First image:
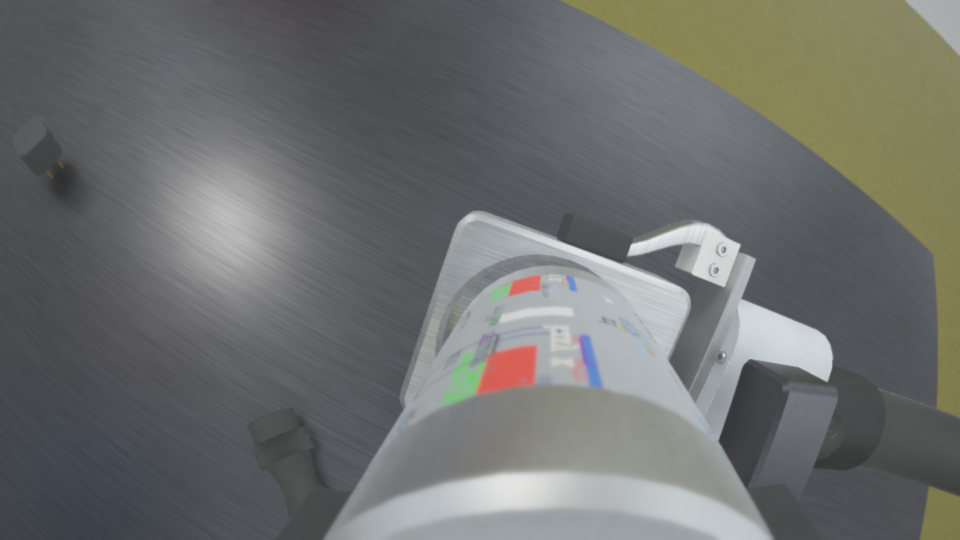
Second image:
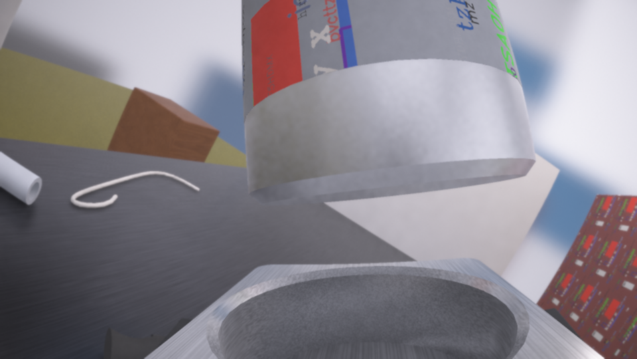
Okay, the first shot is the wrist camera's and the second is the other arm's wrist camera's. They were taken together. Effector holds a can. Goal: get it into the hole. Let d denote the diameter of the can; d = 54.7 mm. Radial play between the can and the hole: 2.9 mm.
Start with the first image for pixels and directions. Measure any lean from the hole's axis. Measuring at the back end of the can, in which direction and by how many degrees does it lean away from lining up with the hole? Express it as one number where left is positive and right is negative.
+6°
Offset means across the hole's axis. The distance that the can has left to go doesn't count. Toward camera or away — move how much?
4.5 mm away from the camera.
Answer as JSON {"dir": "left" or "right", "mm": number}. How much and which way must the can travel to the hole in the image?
{"dir": "left", "mm": 3.5}
